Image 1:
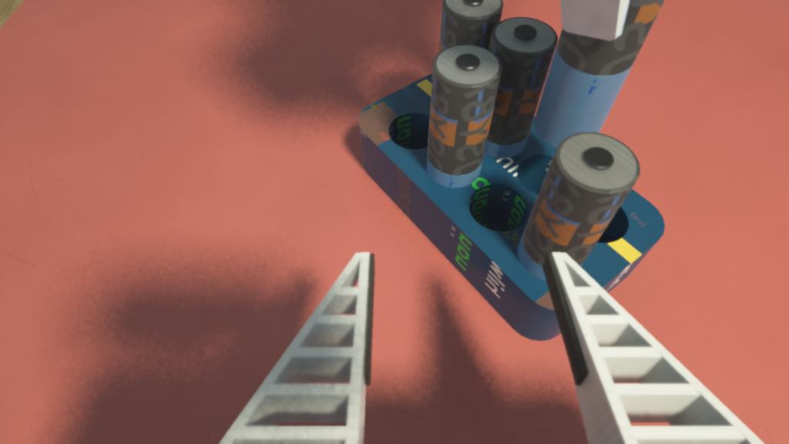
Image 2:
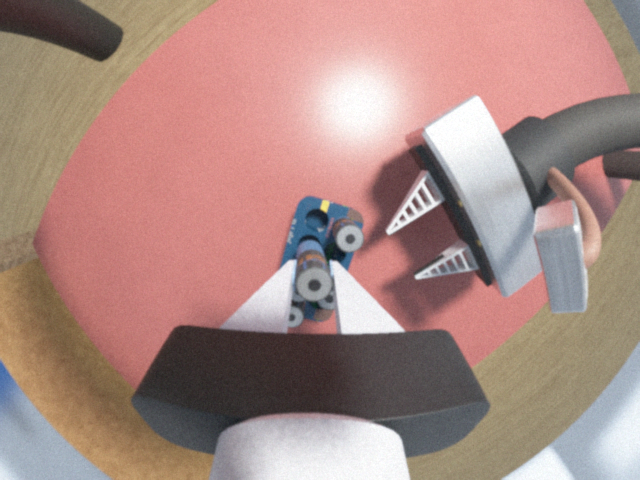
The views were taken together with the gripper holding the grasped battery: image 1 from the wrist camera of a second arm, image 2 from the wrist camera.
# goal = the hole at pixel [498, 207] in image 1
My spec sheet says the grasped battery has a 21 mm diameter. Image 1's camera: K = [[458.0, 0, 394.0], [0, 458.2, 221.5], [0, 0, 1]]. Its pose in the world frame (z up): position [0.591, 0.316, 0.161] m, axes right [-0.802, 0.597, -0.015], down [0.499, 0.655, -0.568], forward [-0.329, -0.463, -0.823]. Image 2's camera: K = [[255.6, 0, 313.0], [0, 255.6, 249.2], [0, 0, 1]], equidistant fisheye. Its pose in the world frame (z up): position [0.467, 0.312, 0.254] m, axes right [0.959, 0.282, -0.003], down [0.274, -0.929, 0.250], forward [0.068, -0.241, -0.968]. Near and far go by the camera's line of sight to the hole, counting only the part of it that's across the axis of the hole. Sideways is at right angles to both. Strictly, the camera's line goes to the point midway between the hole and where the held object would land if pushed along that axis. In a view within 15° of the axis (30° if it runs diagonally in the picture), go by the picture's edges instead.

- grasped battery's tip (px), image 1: [565, 126]
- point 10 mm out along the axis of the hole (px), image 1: [503, 189]
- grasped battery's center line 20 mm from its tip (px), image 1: [584, 78]
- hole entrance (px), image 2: [334, 253]
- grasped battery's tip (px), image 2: [309, 252]
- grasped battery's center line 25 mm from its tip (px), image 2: [311, 261]
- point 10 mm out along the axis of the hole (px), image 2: [335, 256]
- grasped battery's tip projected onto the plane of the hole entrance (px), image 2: [310, 245]
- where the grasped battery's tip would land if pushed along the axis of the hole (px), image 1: [545, 177]
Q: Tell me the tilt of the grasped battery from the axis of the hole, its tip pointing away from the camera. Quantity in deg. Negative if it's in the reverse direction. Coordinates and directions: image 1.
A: +3
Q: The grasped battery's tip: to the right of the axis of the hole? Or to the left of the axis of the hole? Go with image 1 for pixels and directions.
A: right
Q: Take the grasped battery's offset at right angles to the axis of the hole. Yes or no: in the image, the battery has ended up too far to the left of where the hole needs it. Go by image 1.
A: No
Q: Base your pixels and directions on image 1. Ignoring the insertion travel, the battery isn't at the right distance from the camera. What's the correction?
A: Bring it closer to the camera.
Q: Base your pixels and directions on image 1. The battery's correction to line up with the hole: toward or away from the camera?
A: Toward
